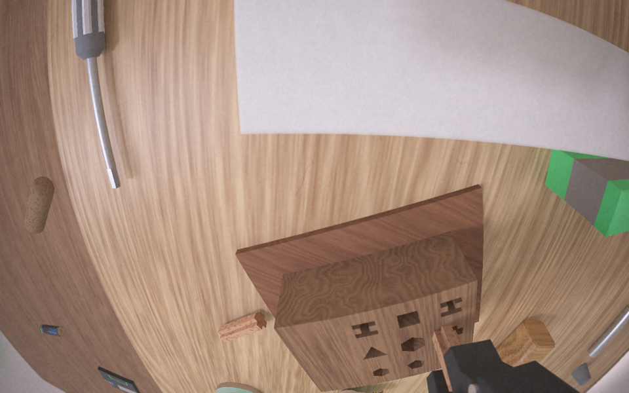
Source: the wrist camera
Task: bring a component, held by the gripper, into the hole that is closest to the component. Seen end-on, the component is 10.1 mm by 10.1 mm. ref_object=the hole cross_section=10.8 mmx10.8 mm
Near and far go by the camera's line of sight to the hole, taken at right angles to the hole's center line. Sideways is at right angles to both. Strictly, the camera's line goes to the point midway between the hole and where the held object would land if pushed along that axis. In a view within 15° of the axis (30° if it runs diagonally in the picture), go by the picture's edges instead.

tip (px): [444, 334]
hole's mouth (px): [451, 333]
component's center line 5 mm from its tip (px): [446, 342]
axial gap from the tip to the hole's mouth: 2 mm
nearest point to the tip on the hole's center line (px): [452, 336]
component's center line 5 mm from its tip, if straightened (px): [446, 343]
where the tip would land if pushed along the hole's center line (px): [443, 332]
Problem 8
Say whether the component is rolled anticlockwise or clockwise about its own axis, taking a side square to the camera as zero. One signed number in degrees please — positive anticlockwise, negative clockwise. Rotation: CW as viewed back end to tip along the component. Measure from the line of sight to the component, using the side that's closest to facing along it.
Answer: -30
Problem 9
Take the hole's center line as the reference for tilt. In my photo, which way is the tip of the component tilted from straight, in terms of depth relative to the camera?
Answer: Away from the camera
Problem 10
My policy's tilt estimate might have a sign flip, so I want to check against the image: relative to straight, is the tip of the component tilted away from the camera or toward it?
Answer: The tip is tilted away from the camera.
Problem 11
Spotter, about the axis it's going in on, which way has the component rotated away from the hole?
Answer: Clockwise
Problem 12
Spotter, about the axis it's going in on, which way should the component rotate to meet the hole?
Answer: Counterclockwise
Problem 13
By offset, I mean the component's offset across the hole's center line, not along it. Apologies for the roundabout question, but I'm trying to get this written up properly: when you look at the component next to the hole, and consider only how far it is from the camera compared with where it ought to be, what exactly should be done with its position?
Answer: Move it farther from the camera
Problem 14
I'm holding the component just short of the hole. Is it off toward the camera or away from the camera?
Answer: It's off toward the camera.
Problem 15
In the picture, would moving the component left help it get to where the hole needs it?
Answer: No
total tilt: 15°
